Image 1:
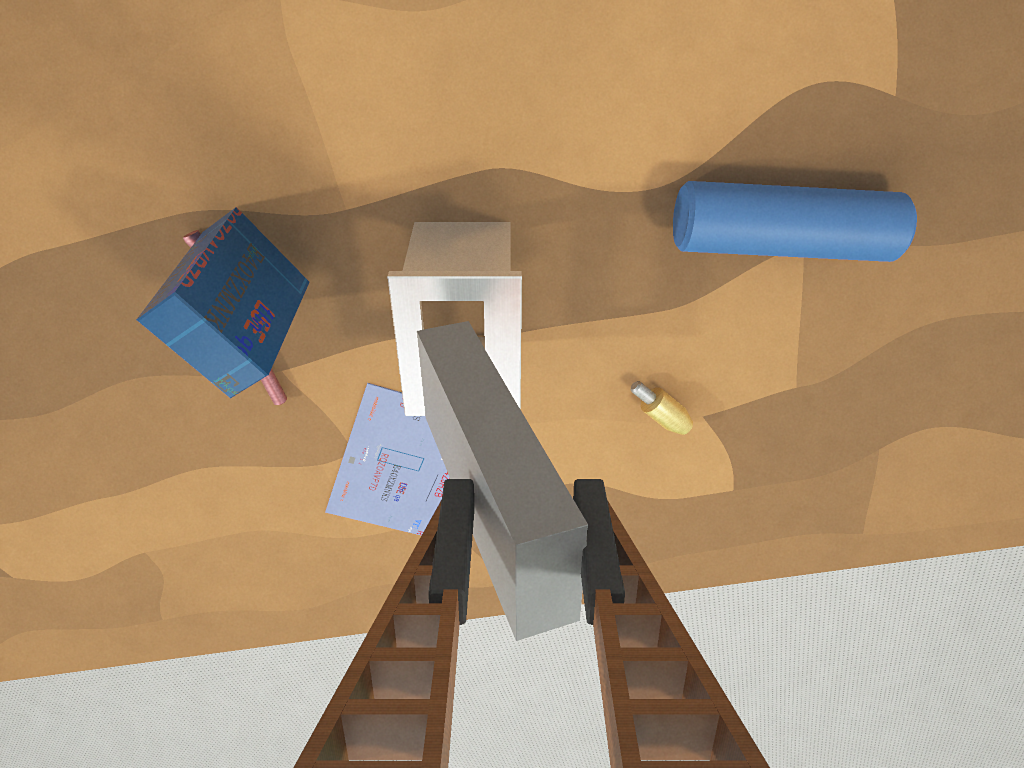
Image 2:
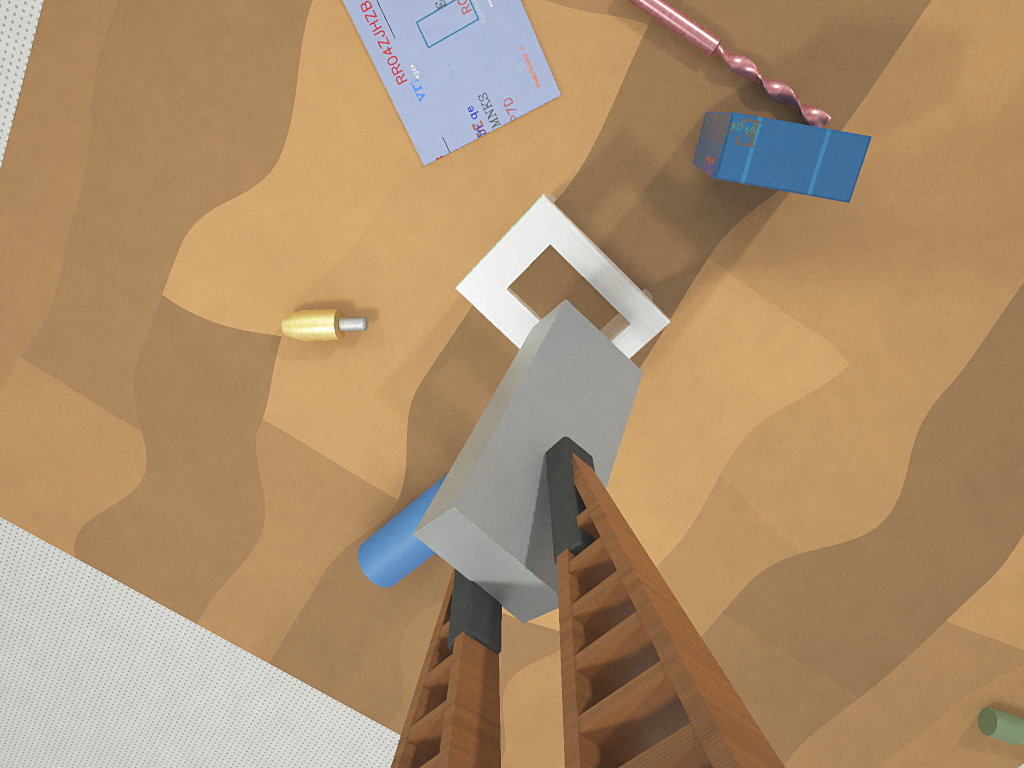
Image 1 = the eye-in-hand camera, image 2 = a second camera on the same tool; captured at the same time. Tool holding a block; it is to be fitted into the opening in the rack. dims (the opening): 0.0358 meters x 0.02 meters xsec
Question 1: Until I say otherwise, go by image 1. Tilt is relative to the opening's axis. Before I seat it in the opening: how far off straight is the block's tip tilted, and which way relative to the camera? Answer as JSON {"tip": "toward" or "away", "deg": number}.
{"tip": "away", "deg": 5}

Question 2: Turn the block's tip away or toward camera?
toward

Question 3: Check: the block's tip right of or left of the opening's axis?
Left

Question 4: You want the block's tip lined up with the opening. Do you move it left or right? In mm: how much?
1.7 mm right

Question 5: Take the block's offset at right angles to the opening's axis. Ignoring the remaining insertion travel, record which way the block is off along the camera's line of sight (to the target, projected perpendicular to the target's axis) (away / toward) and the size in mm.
Toward, 9.1 mm

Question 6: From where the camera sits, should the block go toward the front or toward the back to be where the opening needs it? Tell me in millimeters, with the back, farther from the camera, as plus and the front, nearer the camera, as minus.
+9.1 mm
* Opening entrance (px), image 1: [454, 347]
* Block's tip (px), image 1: [446, 370]
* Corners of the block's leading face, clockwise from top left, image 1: [416, 330], [468, 320], [472, 406], [425, 417]
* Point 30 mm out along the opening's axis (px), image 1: [447, 407]
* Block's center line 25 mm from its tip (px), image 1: [471, 422]
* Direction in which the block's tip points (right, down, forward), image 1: [-0.34, -0.55, 0.76]
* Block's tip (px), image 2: [587, 349]
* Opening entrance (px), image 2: [568, 306]
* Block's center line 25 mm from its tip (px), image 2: [564, 401]
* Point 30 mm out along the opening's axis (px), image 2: [562, 334]
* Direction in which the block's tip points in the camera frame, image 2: [0.32, -0.58, 0.75]
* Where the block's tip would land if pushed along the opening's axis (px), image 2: [589, 325]
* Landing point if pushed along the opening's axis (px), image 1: [451, 324]
